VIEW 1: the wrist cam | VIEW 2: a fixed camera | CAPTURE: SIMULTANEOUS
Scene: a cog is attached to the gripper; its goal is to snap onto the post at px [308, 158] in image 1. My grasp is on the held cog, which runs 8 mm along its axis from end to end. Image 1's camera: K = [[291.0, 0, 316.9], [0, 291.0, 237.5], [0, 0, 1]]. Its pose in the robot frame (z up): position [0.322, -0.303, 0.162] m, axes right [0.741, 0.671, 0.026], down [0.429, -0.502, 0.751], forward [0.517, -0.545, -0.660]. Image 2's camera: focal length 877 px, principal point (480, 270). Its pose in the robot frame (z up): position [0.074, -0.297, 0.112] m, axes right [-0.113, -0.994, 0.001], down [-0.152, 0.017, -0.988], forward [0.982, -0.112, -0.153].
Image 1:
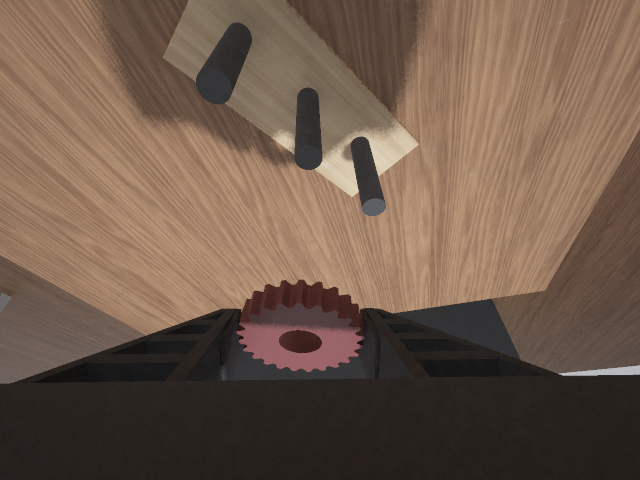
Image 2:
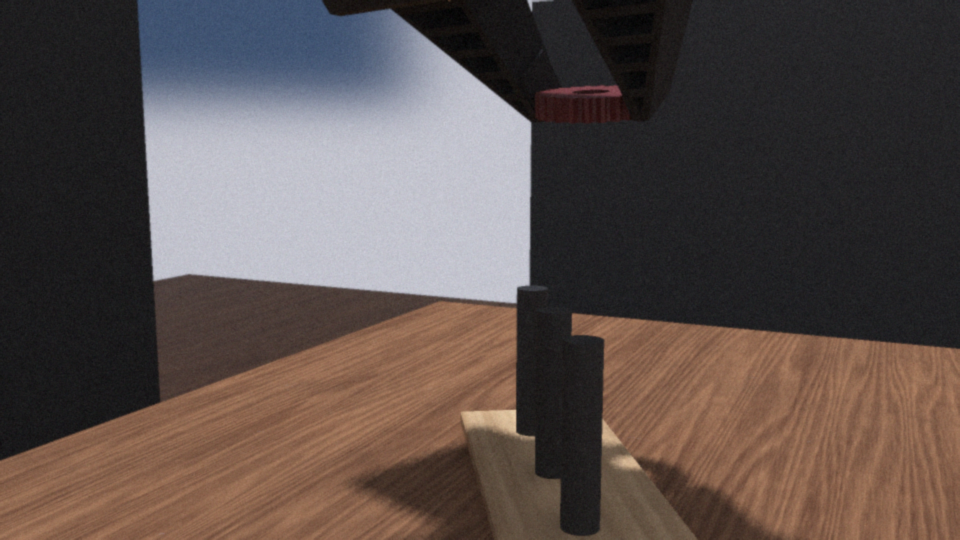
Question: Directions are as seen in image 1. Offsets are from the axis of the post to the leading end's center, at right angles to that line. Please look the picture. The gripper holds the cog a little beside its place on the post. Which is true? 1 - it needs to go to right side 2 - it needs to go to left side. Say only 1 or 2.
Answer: 1
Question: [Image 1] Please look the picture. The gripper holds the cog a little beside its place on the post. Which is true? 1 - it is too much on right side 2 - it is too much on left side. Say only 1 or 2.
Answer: 2
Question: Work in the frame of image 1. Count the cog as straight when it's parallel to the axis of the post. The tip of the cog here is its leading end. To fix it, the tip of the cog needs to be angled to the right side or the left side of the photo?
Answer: It needs to be angled to the left side.
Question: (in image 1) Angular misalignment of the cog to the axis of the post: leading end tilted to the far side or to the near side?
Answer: Far side
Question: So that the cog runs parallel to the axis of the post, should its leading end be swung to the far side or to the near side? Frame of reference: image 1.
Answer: Near side
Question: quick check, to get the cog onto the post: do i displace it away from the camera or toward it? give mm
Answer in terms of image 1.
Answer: toward the camera, 16 mm
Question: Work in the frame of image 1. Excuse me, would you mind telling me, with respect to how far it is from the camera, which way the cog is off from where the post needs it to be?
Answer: Too far from the camera
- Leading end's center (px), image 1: (302, 319)
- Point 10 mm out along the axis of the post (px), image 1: (308, 171)
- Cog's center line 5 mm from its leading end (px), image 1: (301, 332)
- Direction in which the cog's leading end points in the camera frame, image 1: [0.04, -0.65, 0.76]
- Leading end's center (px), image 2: (591, 115)
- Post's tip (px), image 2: (554, 310)
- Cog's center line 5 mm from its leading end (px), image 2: (590, 101)
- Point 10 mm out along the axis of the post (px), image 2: (554, 282)
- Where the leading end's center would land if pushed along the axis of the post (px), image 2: (587, 304)
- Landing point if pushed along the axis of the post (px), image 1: (303, 187)
